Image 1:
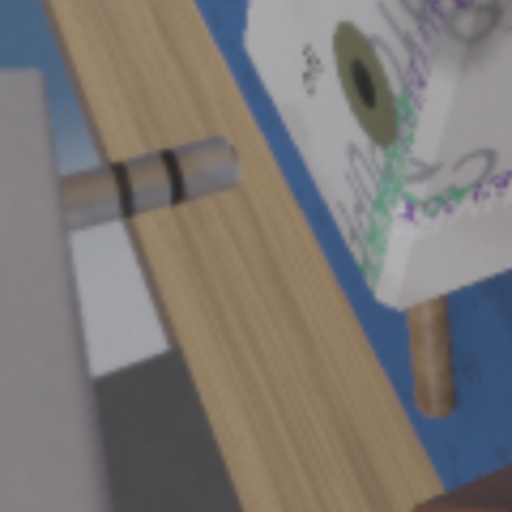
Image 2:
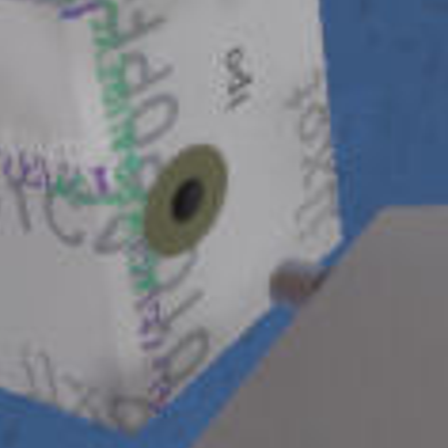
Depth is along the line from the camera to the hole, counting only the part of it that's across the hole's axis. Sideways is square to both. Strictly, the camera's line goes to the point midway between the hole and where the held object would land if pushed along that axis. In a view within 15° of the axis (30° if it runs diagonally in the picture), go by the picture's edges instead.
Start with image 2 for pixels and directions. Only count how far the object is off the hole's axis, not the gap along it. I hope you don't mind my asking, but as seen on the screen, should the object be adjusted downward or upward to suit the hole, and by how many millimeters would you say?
Upward, 3.8 mm

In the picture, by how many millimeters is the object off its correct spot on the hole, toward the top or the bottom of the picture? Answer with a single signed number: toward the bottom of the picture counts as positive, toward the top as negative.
+3.8 mm

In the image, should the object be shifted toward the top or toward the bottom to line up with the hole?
Toward the top

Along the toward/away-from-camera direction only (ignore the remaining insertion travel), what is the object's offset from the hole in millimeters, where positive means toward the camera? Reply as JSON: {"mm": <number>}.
{"mm": 1.2}

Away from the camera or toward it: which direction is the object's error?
Toward the camera.
